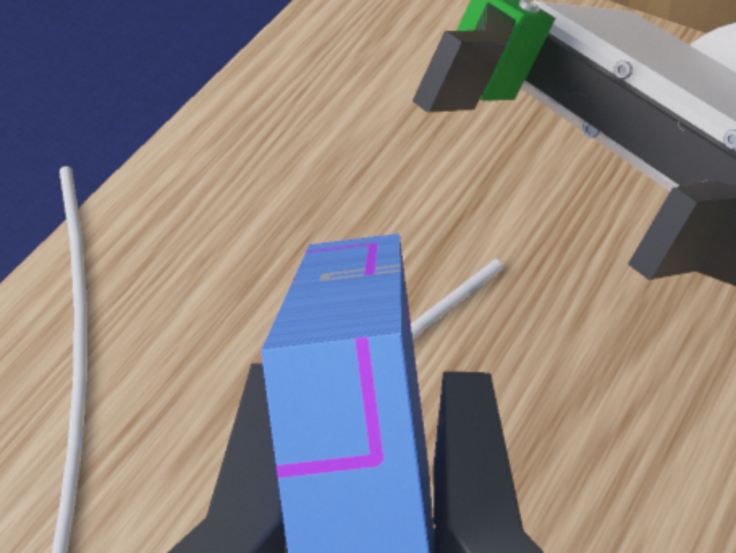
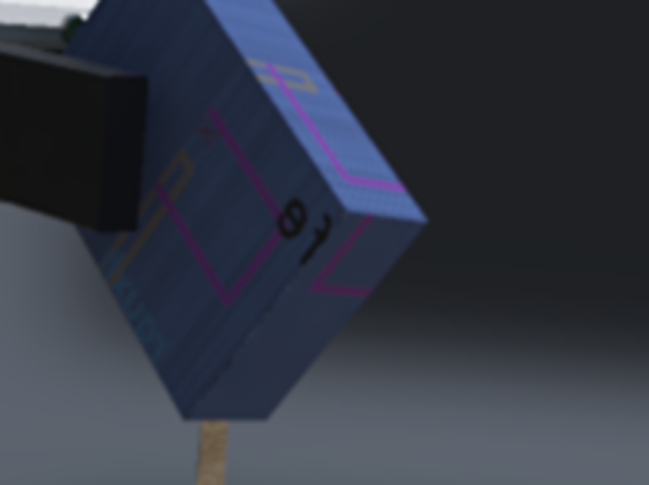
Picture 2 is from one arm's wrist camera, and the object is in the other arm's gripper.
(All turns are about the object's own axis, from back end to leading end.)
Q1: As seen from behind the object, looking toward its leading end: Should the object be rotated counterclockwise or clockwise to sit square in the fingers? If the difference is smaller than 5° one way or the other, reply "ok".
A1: clockwise
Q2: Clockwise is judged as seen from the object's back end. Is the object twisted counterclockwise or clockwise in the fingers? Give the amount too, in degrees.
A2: counterclockwise, 10°
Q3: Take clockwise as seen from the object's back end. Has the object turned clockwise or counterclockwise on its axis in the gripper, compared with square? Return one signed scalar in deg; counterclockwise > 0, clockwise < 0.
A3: 10
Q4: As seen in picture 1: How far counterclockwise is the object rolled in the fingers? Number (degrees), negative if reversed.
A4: 10
